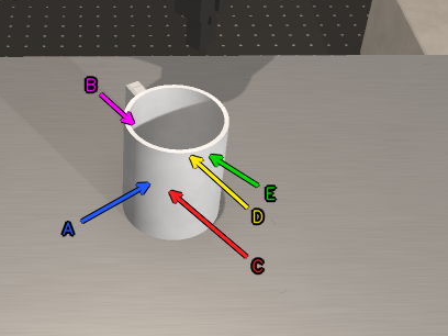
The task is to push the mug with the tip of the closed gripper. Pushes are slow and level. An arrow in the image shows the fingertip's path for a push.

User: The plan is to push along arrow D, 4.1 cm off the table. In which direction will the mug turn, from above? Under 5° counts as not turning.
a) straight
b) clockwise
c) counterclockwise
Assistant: c
